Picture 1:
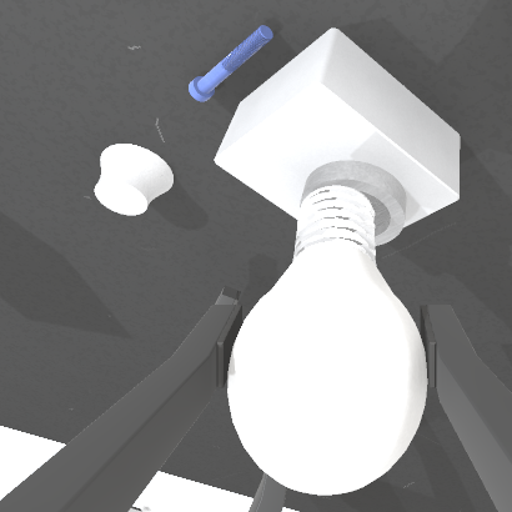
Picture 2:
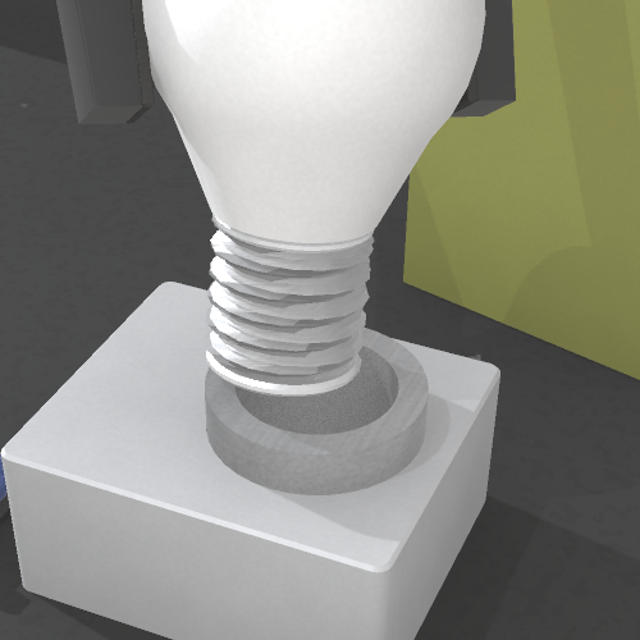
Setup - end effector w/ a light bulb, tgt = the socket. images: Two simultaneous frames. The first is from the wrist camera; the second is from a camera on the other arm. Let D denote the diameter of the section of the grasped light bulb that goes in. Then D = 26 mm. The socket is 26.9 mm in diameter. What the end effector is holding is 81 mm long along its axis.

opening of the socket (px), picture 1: (351, 215)
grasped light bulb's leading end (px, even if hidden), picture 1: (337, 212)
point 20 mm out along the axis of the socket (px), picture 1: (342, 266)
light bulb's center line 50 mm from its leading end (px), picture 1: (329, 349)
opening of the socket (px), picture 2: (316, 383)
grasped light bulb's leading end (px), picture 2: (282, 363)
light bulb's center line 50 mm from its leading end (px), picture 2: (307, 55)
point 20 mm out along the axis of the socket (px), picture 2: (318, 279)
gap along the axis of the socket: 2.4 mm
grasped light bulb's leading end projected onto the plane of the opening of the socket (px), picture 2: (282, 376)
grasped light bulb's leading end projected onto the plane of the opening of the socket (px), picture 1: (338, 206)
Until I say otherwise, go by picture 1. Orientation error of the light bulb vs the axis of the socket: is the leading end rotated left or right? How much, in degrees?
left, 6°
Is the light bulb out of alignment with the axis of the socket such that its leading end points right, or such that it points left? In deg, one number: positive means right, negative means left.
-6
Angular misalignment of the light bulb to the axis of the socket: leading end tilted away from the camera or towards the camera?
away
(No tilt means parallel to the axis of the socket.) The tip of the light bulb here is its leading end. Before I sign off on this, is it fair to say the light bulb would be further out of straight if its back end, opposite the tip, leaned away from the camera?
No
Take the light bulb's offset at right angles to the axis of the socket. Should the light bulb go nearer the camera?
No
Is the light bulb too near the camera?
Yes
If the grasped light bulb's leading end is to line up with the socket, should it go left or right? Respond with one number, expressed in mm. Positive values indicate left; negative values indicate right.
-5.1
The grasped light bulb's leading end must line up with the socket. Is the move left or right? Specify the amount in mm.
right, 5.1 mm
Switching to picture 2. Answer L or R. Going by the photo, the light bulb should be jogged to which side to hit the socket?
R
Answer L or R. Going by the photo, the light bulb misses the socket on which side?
L
